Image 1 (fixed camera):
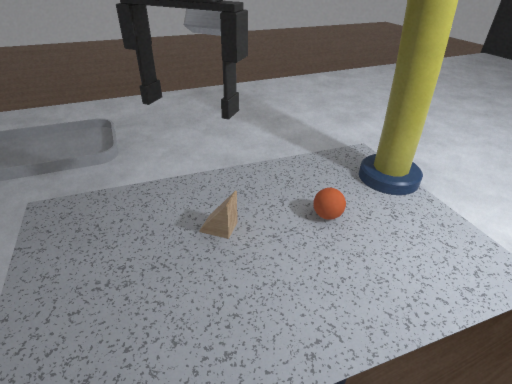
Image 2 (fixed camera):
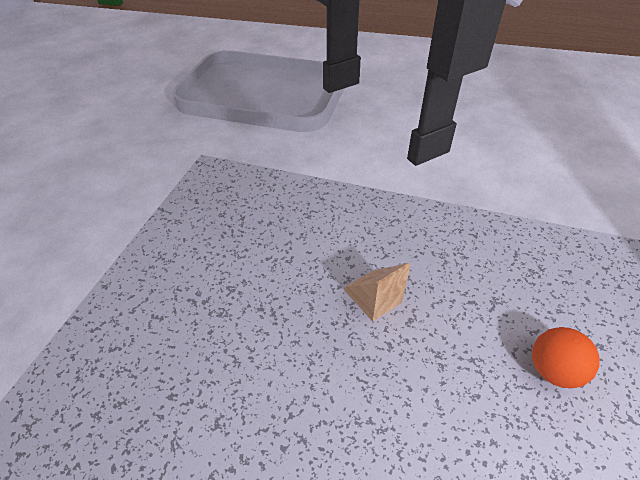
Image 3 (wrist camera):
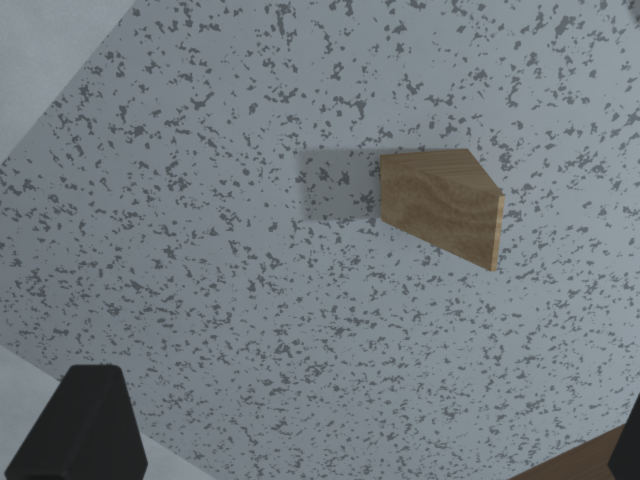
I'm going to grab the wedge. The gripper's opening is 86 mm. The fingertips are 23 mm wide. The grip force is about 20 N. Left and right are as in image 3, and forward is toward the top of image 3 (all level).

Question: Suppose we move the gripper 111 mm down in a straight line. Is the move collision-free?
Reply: No.
